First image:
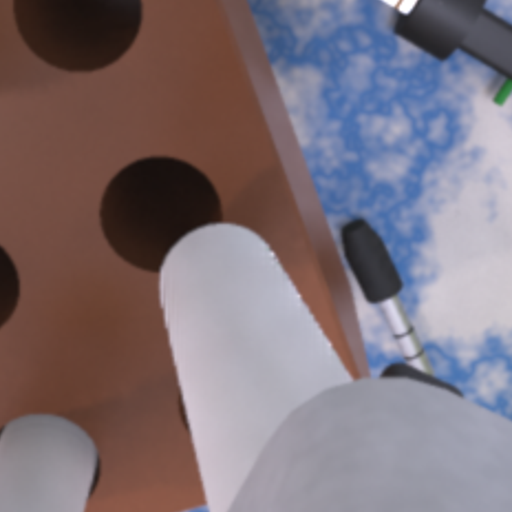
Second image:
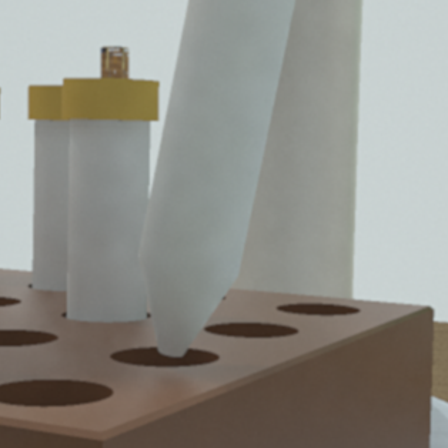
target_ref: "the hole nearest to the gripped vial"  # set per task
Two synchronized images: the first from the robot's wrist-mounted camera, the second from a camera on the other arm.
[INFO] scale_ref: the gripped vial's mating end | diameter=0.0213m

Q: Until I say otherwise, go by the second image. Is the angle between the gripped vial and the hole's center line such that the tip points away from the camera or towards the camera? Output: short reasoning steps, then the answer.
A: If it were straight, the gripped vial would be seen about 80° from end-on
It's seen about 75° from end-on
Its back end leans 80 - 75 = 5° towards the camera, so its tip points away from the camera
Final answer: away
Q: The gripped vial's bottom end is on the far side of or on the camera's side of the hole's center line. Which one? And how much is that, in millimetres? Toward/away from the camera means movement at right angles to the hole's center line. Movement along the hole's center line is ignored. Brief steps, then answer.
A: The second image: tip at (170, 352), hole at (165, 356)
The first image: tip at (205, 249), hole at (161, 215)
Let g be the gap along the axis, d the offset away from the second image's camera, and s the offset to the right in the second image
s ≈ 1.2 mm
In the second image it looks 0.8 mm out along the axis: 0.98 g + 0.18 d = 0.8
In the first image it looks 10.2 mm across the axis (right is positive): -0.91 d + 0.41 s = 10.2
Solving: g = 2.8 mm, d = -10.7 mm
Final answer: camera's side, 10.7 mm
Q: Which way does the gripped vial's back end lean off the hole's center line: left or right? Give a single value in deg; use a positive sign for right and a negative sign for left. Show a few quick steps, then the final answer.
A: Tip at (170, 352)
50 mm back along its center line: (217, 120)
If it were straight, that would be at (175, 115)
The difference has a component of 41.6 px right
At about 4.83 px/mm, that's 41.6 / 4.83 = 8.6 mm
Its back end leans asin(8.6 / 50) = 10° that way, so its tip points left
Final answer: 10
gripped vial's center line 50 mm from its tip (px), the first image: (250, 356)
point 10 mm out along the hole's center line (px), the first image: (155, 234)
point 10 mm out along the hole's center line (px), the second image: (165, 311)
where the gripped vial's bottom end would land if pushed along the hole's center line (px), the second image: (170, 365)
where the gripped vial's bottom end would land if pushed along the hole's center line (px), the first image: (206, 243)
